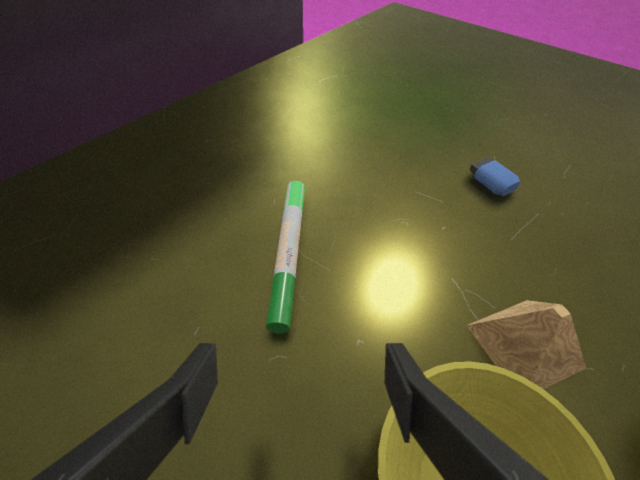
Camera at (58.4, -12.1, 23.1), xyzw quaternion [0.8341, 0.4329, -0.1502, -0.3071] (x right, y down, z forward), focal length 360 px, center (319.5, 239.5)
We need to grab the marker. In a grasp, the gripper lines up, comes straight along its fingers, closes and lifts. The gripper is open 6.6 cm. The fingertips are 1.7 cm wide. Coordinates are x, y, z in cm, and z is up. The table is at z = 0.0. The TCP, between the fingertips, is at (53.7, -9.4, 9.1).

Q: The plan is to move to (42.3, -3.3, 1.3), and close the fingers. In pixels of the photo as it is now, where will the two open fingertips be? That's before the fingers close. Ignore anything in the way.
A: (246, 239) and (329, 239)

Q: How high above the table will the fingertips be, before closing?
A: 1.3 cm

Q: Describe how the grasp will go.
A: It's held firmly, and lifts cleanly.

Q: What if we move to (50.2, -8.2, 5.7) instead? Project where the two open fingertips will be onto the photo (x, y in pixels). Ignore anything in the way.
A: (222, 320) and (347, 320)

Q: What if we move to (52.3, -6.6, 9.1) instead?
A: (262, 301) and (410, 301)

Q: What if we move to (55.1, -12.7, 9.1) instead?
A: (143, 451) and (338, 449)

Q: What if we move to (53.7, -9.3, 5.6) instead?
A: (234, 390) and (375, 389)

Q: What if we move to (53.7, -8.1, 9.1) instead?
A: (246, 345) and (408, 345)

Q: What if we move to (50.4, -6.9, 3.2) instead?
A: (252, 331) and (363, 331)

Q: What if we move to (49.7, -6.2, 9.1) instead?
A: (242, 258) and (378, 258)

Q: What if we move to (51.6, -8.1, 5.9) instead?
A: (236, 339) and (366, 339)
